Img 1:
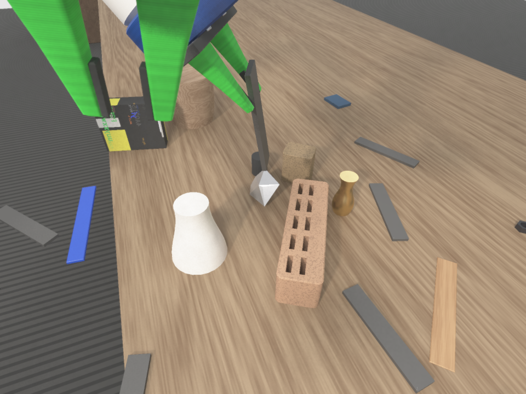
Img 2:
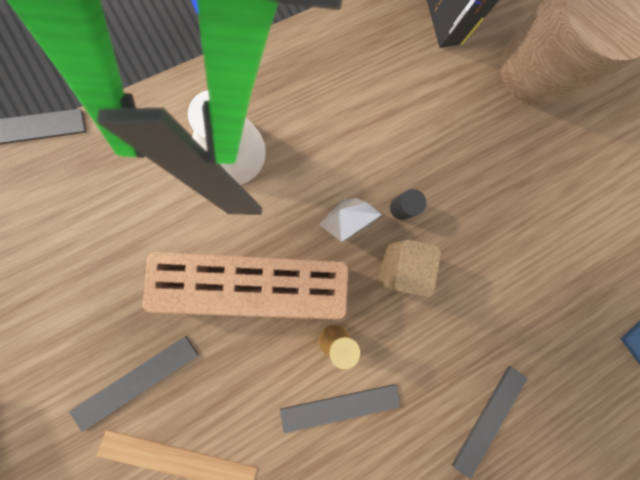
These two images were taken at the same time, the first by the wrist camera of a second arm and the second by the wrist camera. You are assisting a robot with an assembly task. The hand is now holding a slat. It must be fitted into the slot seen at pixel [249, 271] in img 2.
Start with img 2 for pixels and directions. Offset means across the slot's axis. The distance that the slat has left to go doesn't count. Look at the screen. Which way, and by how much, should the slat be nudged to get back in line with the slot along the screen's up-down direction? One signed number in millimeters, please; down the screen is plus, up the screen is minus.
+31 mm

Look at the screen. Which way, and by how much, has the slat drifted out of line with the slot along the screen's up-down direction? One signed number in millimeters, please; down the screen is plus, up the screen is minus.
-31 mm

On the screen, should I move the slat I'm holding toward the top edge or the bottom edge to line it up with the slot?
bottom

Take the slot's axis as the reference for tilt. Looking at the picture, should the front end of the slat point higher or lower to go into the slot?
higher

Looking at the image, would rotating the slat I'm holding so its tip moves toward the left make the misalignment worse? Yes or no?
No

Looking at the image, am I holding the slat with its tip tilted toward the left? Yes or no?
No

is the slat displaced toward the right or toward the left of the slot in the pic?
toward the right
